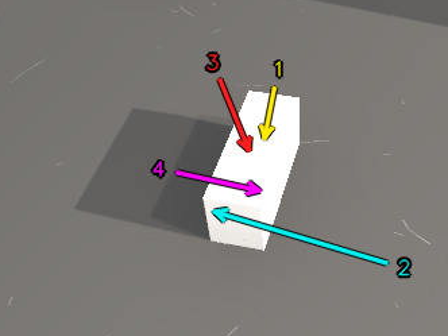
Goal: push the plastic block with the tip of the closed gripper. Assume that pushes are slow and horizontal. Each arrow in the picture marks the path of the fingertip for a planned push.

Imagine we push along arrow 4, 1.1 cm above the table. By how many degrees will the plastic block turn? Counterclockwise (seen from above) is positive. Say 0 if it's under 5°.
39
